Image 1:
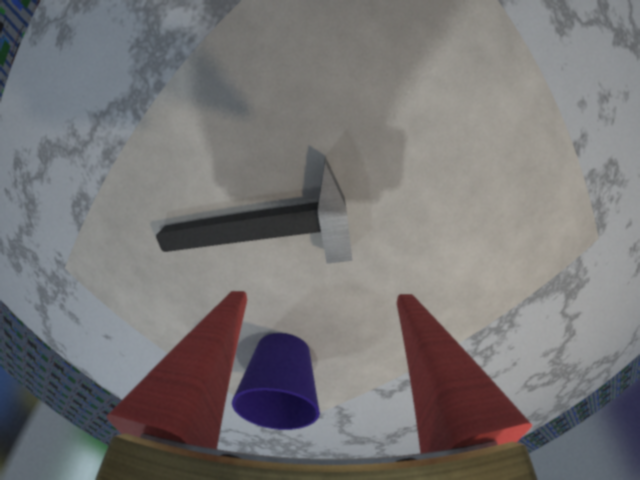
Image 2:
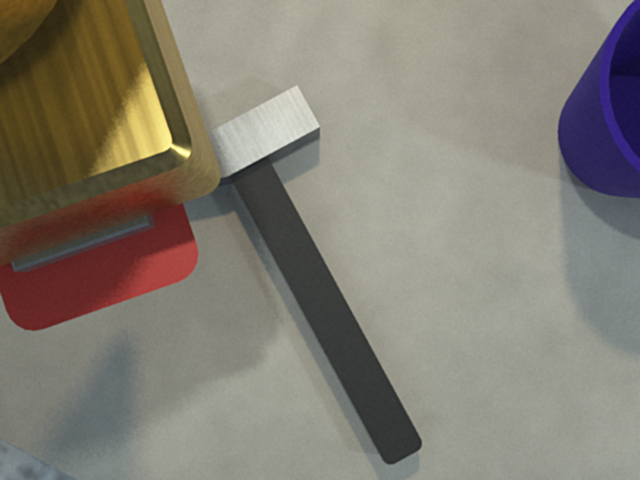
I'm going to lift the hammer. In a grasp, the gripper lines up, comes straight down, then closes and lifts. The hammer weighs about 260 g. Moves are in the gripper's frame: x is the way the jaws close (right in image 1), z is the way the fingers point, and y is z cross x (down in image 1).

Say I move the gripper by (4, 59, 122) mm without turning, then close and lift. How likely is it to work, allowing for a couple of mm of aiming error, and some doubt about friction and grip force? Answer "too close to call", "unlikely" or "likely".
too close to call
